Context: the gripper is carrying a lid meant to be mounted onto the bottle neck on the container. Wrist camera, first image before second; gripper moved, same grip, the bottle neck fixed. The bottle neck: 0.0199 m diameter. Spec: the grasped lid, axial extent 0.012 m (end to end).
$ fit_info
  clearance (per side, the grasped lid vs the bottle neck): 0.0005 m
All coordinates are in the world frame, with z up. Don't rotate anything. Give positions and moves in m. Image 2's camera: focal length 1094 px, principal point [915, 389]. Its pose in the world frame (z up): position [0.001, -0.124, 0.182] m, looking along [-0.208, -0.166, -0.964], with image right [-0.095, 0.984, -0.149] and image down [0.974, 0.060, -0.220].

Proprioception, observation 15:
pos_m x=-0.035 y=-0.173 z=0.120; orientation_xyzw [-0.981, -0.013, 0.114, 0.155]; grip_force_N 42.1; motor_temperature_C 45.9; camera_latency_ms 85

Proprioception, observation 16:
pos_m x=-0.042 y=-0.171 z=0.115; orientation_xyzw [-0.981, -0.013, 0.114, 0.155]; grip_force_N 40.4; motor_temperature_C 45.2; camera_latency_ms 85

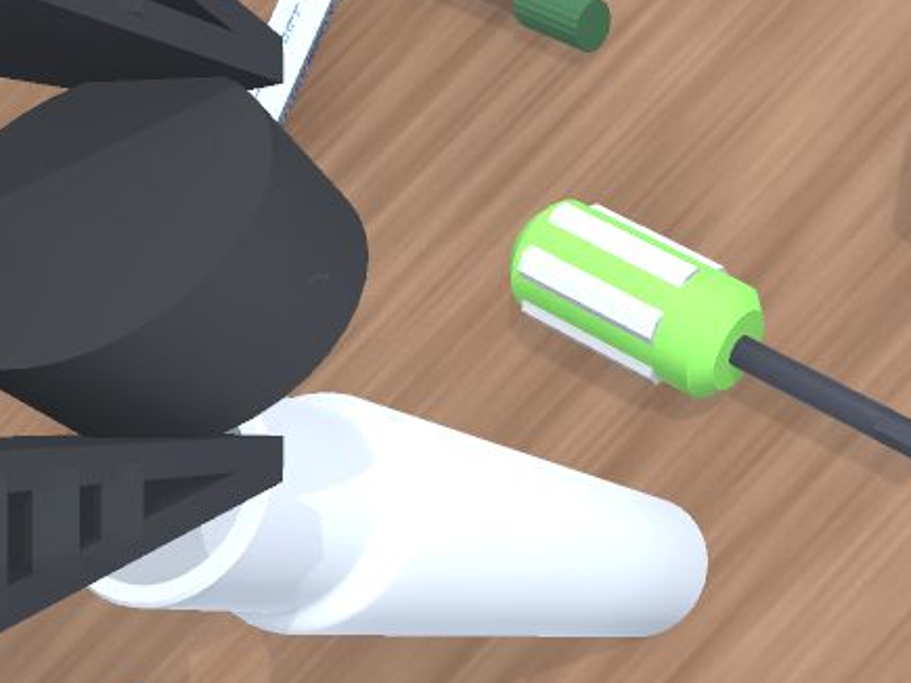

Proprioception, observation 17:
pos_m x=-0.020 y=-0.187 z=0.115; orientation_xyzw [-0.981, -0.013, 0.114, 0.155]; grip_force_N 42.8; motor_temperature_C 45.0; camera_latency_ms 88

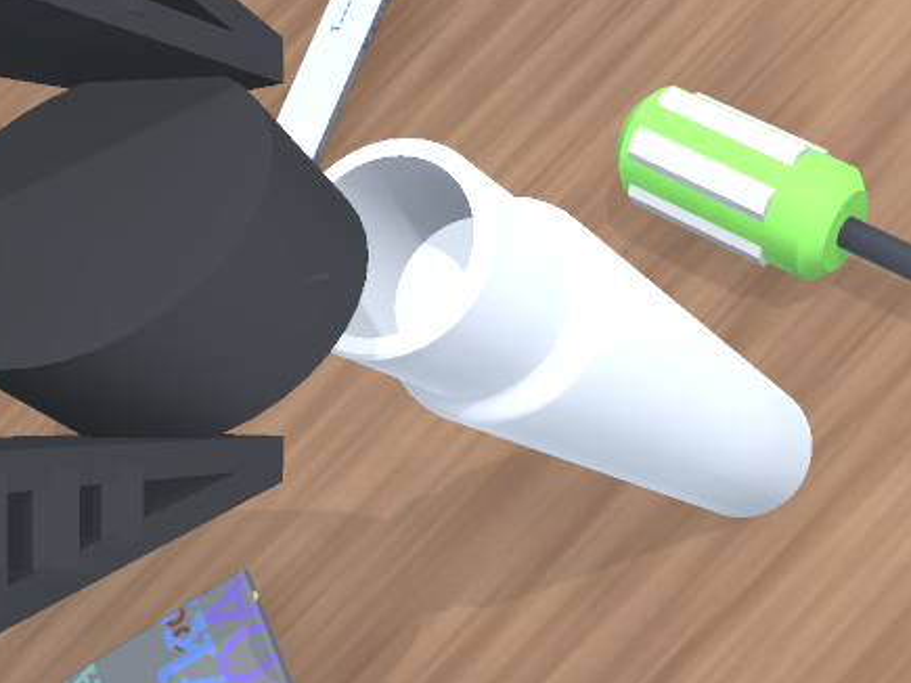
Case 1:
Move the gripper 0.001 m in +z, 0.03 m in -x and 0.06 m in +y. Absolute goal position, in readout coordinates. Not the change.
x=-0.050 y=-0.127 z=0.116
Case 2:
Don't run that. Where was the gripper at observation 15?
x=-0.035 y=-0.173 z=0.120
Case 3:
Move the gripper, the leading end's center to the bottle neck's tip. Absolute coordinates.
x=-0.029 y=-0.182 z=0.104
